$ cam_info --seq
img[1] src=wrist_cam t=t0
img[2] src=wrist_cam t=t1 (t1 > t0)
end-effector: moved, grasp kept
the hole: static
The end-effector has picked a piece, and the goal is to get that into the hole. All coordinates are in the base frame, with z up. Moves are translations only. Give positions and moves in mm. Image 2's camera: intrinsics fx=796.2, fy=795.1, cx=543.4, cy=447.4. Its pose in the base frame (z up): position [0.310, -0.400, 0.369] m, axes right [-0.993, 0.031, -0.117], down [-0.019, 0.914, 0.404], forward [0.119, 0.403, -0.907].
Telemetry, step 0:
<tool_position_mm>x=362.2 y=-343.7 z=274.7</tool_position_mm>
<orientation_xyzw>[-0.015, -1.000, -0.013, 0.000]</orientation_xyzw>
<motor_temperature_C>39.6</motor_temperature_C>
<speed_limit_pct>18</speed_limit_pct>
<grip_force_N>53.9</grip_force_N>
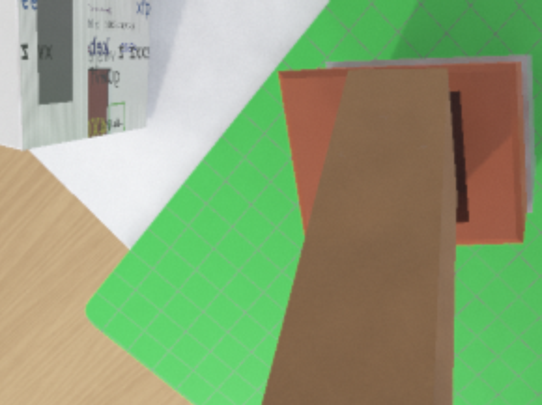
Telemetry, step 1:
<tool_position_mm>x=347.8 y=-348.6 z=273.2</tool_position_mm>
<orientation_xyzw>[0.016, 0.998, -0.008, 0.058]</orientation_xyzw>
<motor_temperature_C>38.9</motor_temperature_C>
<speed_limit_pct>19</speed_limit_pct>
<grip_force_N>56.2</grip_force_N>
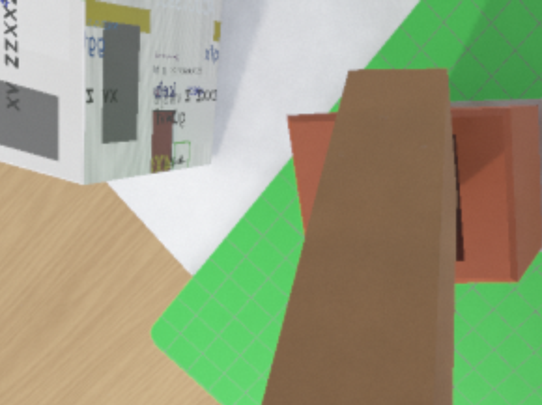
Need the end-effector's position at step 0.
x=362.2 y=-343.7 z=274.7
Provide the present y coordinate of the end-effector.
-348.6 mm
